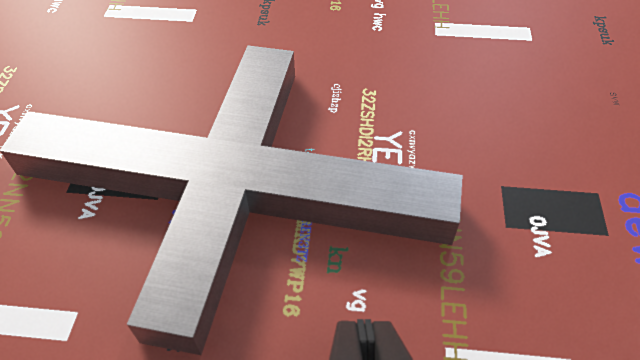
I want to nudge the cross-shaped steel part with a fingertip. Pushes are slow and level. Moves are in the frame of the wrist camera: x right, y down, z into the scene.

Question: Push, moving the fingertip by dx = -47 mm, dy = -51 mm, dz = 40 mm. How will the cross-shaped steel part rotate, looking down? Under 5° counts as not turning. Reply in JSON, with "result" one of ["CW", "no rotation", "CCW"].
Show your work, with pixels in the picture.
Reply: The push goes from [363, 336] to [221, 160].
In the picture, it goes mostly up.
The center of mass is at [228, 174].
The push's line passes through the center of mass.
Pushing up, through the center of mass, slides it with almost no turn.
Answer: {"result": "no rotation"}

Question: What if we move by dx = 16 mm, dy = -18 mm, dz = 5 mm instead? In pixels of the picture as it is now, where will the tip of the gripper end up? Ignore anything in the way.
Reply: [416, 269]

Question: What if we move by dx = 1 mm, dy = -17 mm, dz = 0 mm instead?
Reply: [367, 275]
